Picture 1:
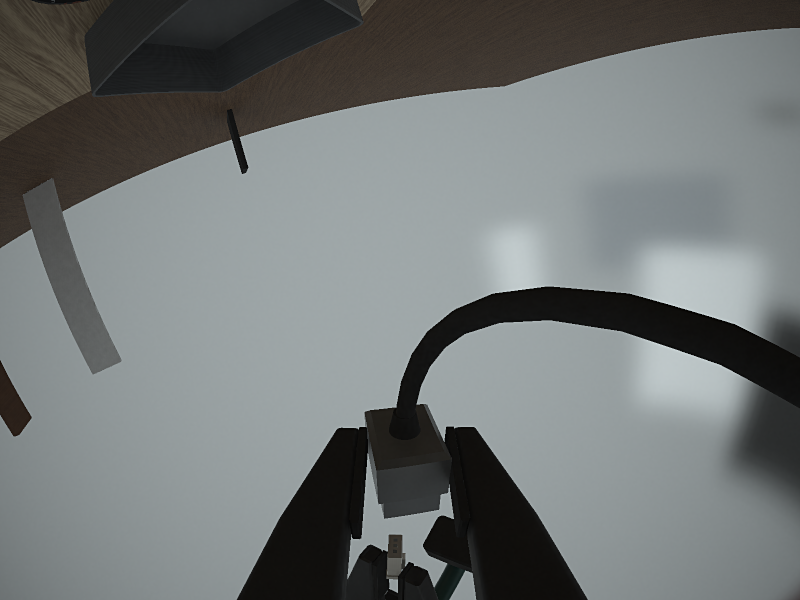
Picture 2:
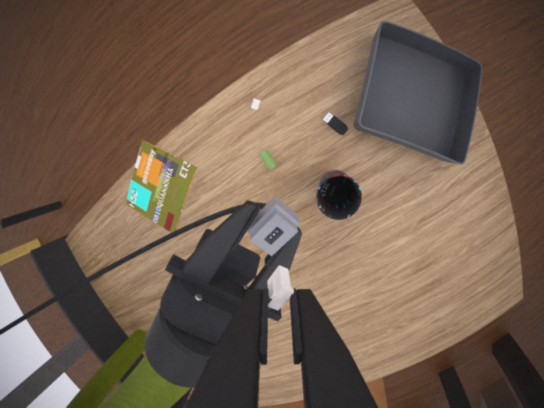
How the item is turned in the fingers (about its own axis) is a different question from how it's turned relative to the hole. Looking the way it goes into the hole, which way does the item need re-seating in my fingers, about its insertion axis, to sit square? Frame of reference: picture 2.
Counterclockwise

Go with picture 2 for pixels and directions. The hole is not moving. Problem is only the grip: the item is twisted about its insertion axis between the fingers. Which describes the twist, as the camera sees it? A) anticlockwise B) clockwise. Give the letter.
B

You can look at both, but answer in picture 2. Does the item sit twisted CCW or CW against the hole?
It sits twisted 12° CCW.

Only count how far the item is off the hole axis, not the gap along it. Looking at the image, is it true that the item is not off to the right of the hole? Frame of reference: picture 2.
No

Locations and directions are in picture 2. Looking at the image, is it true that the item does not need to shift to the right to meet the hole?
Yes

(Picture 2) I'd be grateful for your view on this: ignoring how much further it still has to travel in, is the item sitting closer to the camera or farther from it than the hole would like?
farther

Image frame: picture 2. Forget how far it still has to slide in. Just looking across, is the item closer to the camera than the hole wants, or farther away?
farther away

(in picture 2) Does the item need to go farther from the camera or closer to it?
Closer to the camera, by 4 mm.
